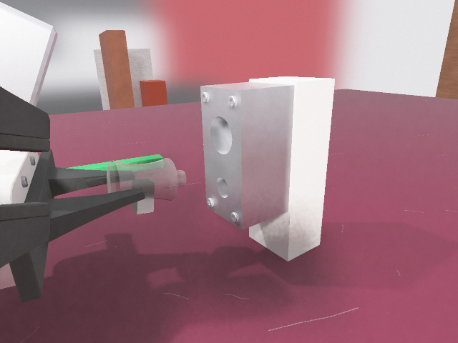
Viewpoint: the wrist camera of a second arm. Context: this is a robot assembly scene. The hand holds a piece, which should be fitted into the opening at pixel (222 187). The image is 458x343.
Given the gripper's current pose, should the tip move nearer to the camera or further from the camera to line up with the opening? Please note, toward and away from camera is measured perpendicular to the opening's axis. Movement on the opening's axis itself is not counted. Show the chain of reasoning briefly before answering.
Tip at (182, 178), opening at (222, 187)
Gap along the axis ≈ 7.4 mm
Pushed straight in, it lands at (193, 175)
Its miss has a component of 24.7 px further from the camera
Scale that way ≈ 0.83 px/mm
Offset = 24.7 / 0.83 = 29.8 mm
Final answer: nearer
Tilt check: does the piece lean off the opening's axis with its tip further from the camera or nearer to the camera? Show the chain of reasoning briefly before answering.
If it were straight, the piece would be seen about 65° from end-on
It's seen about 63° from end-on
Its rear end leans 65 - 63 = 2° nearer to the camera, so its tip points further from the camera
Final answer: further
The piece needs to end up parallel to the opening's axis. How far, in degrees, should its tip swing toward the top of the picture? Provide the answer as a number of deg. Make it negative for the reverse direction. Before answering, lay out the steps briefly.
Tip at (182, 178)
30 mm back along its center line: (134, 182)
If it were straight, that would be at (135, 190)
The difference has a component of 8.0 px toward the top of the picture
At about 1.78 px/mm, that's 8.0 / 1.78 = 4.5 mm
Its rear end leans asin(4.5 / 30) = 9° that way, so its tip points toward the bottom of the picture
Final answer: +9
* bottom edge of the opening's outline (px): (225, 197)
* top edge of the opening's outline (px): (219, 177)
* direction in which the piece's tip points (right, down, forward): [0.82, -0.07, 0.57]
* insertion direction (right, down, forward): [0.81, -0.23, 0.55]
